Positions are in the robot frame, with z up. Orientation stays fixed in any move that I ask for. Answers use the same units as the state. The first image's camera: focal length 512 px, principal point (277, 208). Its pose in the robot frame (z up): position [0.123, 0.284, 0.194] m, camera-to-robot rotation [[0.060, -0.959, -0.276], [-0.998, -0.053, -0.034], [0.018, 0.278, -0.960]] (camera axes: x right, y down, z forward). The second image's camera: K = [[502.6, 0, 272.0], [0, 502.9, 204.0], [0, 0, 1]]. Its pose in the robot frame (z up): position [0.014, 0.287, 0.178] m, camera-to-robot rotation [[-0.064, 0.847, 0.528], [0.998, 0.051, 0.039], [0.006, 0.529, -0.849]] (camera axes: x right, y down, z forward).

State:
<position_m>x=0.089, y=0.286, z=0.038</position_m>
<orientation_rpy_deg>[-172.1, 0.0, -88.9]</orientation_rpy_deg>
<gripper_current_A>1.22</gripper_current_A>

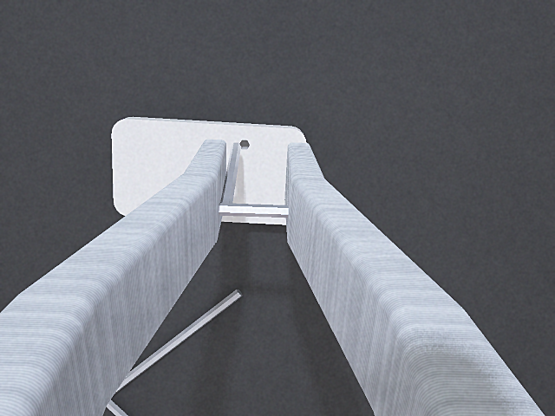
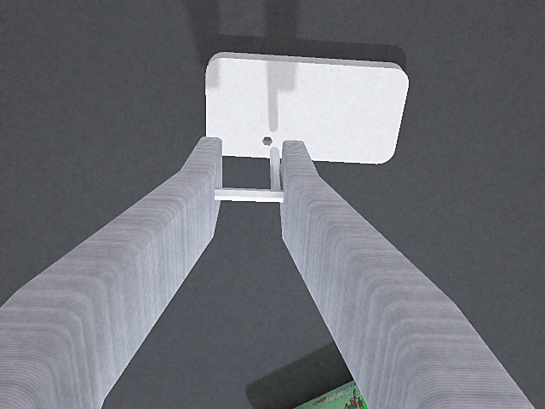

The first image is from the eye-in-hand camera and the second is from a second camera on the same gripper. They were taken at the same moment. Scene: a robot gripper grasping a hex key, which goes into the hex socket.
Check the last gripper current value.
1.22 A
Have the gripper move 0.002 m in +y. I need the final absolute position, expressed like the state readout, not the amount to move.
x=0.089, y=0.288, z=0.038
